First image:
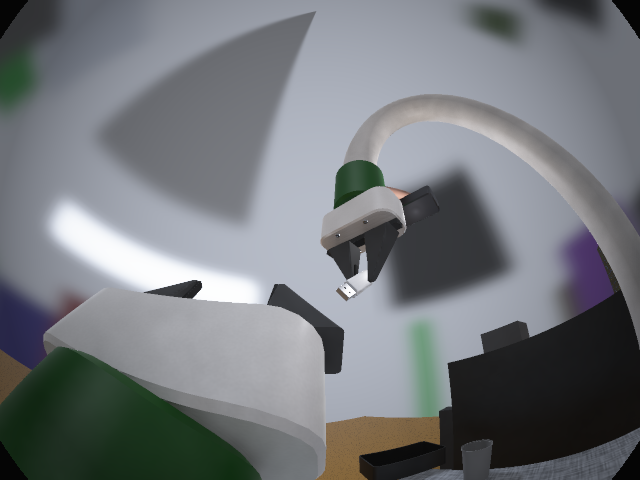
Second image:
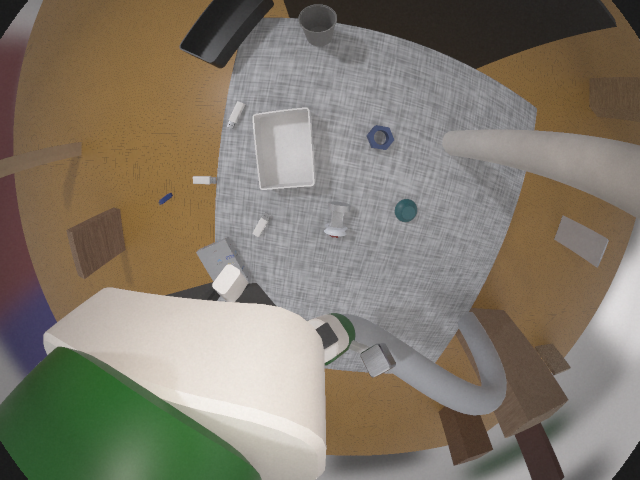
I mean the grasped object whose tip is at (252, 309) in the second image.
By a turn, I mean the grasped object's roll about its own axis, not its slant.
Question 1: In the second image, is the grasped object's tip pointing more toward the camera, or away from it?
Away

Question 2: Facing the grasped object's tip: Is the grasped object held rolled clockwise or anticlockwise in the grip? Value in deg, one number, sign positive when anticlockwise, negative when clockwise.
28

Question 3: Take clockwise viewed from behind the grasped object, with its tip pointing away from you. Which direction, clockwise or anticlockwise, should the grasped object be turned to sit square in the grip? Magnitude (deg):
Anticlockwise, 28 degrees
